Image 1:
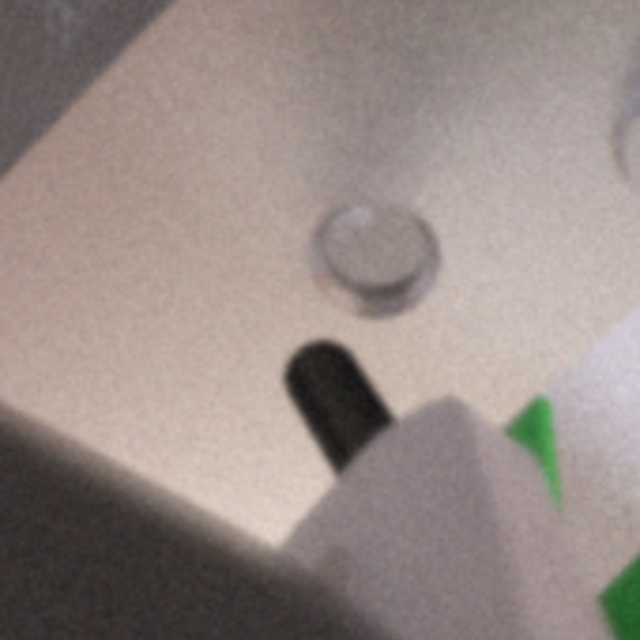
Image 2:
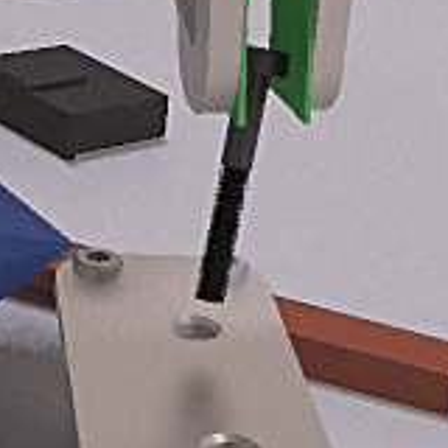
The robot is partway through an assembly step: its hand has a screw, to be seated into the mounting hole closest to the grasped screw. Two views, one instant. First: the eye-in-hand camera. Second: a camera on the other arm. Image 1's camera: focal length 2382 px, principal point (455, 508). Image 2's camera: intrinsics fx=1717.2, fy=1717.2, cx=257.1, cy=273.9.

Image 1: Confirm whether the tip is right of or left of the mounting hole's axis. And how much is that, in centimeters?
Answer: 0.2 cm left

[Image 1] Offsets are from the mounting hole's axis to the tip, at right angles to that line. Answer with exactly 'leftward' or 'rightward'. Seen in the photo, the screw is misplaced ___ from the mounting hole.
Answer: leftward

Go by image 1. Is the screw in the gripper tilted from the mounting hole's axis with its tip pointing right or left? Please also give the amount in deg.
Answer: 16° left

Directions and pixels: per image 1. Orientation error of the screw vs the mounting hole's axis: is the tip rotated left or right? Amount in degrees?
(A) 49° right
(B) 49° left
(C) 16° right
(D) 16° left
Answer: D

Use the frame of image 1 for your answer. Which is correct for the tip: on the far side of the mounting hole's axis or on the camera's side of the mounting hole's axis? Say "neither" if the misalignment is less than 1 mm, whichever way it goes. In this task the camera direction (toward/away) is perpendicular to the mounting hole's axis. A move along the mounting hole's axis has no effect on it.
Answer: Far side

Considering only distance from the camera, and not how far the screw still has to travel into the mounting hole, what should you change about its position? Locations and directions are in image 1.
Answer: Move it closer to the camera

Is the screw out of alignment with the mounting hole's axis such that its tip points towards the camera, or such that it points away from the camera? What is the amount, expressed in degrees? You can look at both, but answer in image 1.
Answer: 8° away

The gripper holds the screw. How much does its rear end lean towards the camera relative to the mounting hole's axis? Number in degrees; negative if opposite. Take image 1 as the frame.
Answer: 8
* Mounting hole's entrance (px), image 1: (374, 259)
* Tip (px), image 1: (320, 374)
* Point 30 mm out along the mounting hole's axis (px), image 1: (345, 589)
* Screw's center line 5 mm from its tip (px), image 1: (344, 413)
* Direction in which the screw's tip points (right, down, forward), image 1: [-0.28, -0.42, 0.86]
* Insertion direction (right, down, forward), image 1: [0.01, -0.53, 0.85]
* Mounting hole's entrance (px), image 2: (194, 327)
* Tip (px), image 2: (209, 300)
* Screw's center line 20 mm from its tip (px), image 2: (242, 136)
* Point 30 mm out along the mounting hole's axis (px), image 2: (220, 98)
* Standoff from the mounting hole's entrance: 0.6 cm
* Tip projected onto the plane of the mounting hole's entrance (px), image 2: (204, 343)
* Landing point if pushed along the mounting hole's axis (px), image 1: (326, 319)
